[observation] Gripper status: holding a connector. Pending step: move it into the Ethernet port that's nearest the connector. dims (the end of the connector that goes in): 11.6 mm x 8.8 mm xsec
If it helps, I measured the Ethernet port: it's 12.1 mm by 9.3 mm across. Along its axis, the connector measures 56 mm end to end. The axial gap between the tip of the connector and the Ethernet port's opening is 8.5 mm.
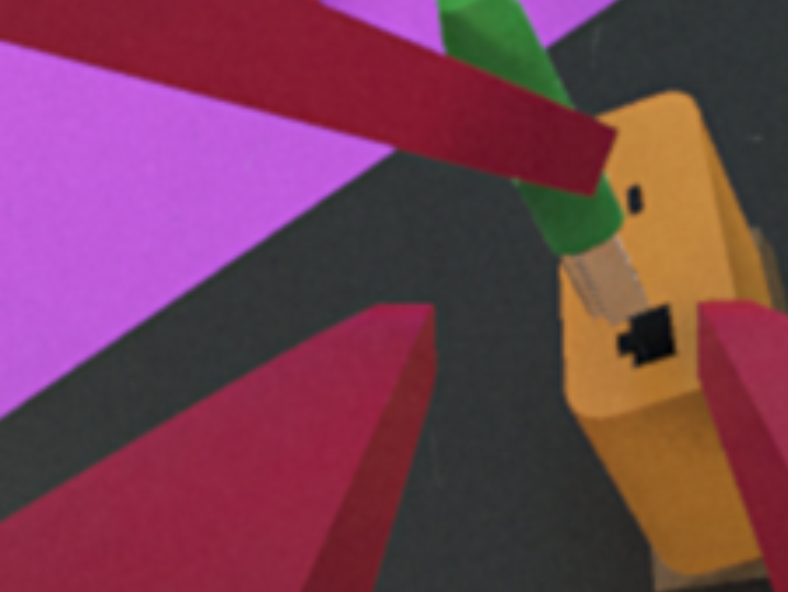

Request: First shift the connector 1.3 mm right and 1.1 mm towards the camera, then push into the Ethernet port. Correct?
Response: Not yet. Twist the connector 11° clockwise, as seen from its rear end. Then make that move, and push it straight in.

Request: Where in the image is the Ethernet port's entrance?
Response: (651, 335)

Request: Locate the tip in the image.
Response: (622, 296)

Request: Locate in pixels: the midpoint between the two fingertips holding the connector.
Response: (556, 141)

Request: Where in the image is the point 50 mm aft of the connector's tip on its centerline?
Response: (483, 28)

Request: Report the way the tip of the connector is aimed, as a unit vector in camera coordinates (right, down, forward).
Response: [0.38, 0.75, 0.54]

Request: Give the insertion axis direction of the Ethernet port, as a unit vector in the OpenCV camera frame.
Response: [0.38, 0.75, 0.54]

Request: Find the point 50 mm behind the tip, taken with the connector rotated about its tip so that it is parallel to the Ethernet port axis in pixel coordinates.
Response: (483, 28)

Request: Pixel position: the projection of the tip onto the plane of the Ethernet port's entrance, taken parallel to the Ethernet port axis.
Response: (642, 334)
